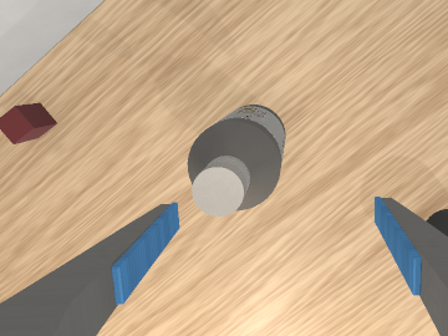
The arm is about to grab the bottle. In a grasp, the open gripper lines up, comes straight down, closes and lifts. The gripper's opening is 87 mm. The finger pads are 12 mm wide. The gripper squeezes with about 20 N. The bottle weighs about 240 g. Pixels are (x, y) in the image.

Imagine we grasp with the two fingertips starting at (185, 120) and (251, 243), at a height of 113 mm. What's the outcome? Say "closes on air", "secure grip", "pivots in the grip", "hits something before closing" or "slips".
secure grip
